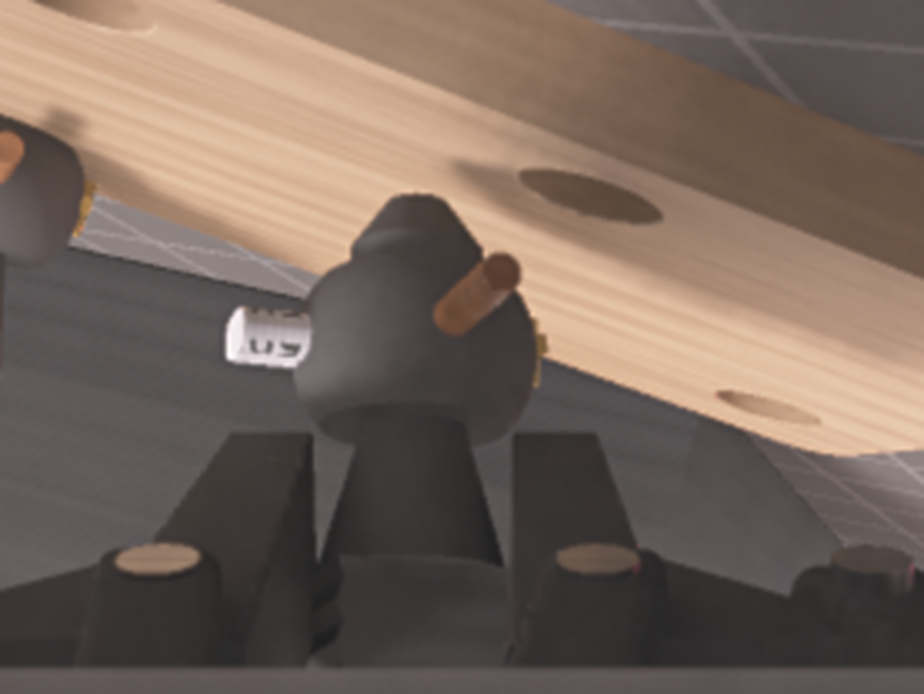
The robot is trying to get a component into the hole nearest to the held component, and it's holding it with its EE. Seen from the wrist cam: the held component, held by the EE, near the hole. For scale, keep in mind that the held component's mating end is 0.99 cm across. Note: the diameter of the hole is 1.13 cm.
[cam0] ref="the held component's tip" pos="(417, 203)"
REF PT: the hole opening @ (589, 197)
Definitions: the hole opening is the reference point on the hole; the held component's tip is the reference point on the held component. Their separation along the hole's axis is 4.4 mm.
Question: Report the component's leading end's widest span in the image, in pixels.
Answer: 62

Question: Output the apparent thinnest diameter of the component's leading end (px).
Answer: 22

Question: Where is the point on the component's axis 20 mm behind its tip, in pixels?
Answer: (413, 465)

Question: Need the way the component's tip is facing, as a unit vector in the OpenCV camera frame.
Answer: [0.00, -0.96, 0.29]

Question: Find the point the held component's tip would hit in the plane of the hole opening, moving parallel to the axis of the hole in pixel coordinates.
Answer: (434, 148)

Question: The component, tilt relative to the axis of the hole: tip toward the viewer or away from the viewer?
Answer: Away

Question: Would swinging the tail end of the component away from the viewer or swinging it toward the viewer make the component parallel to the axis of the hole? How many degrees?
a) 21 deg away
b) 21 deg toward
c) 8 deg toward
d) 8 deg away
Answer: d

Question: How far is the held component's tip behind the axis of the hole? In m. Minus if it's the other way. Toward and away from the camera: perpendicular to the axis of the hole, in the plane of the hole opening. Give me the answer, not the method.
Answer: -0.0003

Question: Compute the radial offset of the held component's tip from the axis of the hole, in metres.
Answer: 0.0121
